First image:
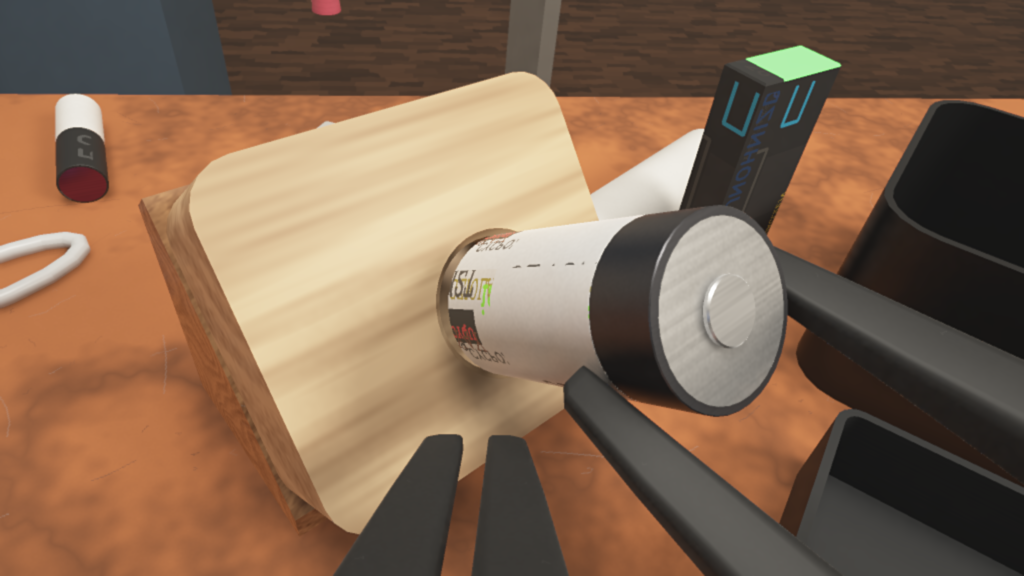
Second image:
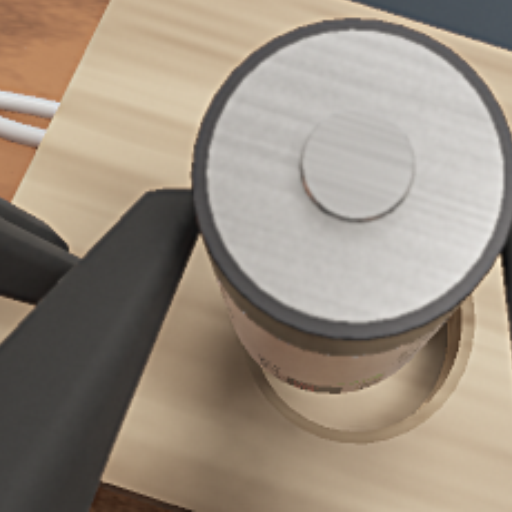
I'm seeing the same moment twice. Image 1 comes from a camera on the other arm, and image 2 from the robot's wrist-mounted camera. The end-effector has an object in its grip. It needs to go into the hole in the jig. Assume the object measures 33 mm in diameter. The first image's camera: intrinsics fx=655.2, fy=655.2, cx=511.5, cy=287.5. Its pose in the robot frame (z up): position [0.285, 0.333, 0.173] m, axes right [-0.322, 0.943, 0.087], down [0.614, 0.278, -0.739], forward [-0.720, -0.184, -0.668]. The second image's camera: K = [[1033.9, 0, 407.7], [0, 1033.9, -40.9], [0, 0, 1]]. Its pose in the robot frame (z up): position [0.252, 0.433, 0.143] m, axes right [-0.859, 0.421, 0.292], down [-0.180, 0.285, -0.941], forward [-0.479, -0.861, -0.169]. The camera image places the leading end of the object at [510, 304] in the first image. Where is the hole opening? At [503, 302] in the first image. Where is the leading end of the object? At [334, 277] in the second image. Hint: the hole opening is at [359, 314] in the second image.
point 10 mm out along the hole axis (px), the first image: [526, 301]
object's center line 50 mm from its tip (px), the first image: [672, 309]
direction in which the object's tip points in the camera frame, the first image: [-0.55, 0.00, 0.83]
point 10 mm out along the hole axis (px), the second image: [364, 302]
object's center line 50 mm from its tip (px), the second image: [351, 194]
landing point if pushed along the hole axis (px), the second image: [329, 292]
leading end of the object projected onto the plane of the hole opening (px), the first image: [483, 305]
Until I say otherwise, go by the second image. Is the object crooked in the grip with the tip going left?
yes
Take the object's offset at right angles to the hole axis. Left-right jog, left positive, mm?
-5 mm
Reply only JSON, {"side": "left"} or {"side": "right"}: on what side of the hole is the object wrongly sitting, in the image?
{"side": "left"}
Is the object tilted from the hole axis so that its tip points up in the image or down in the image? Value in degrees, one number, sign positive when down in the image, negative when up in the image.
-1.7
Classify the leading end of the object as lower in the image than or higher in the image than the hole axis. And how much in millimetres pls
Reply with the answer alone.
higher, 3 mm
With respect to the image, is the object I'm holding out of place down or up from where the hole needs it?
up
